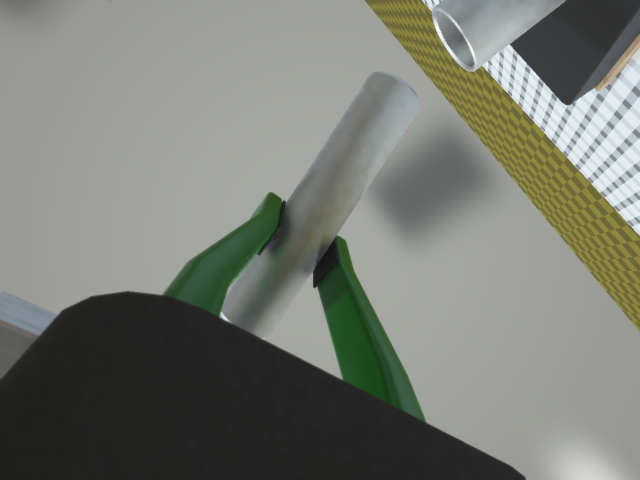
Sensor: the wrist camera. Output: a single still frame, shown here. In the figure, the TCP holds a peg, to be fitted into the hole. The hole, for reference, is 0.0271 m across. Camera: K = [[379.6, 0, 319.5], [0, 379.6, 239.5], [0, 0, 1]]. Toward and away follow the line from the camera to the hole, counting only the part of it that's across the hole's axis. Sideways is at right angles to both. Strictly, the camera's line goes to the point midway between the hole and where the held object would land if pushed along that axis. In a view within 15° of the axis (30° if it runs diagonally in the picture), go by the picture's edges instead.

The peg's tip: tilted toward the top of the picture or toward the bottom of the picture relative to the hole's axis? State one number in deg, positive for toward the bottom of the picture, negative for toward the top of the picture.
-18
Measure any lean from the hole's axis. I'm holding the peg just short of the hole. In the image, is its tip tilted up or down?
Up
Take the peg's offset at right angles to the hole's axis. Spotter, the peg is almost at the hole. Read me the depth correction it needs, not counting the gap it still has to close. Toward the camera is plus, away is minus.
-3.5 mm
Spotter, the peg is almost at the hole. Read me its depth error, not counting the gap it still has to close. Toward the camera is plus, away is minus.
+3.5 mm
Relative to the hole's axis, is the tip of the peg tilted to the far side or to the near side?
Far side
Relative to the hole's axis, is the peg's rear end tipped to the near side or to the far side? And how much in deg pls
Near side, 17°
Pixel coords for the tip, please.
(396, 89)
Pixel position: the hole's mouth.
(453, 41)
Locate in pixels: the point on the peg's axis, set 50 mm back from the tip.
(334, 184)
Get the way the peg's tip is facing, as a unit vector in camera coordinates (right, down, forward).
[0.55, -0.84, -0.04]
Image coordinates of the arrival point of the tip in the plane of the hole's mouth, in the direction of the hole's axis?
(455, 40)
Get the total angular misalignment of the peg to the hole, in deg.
24°
